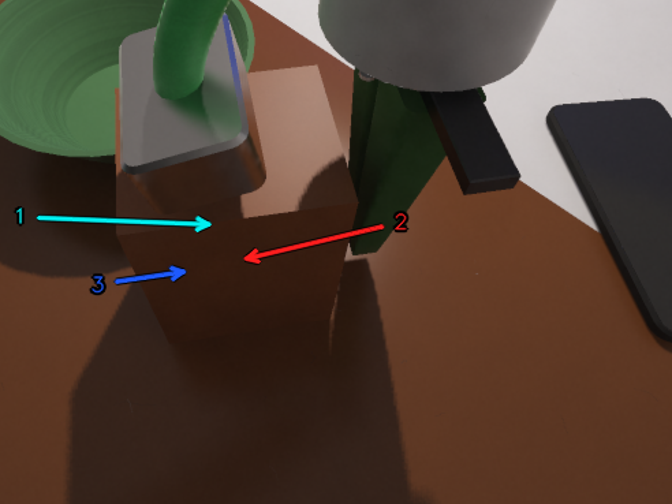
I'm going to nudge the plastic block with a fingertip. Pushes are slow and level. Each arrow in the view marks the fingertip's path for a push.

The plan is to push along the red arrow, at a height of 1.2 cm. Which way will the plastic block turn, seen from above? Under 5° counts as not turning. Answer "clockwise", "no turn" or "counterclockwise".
no turn
